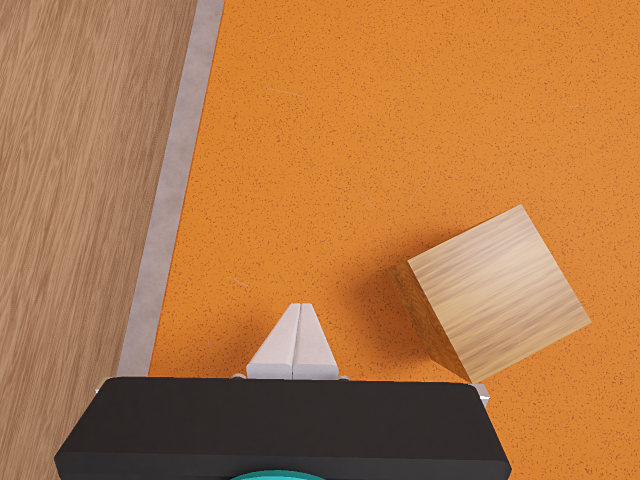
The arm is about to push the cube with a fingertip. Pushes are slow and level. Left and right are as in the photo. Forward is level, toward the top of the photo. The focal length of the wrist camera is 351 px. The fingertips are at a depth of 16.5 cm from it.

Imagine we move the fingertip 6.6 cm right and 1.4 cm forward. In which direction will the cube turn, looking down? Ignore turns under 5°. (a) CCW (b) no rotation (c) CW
c

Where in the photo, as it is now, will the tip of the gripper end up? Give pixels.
(440, 283)

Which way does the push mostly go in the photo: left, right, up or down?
right

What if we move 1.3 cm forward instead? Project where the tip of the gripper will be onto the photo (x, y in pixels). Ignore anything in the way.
(301, 284)

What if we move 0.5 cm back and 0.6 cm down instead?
(302, 322)
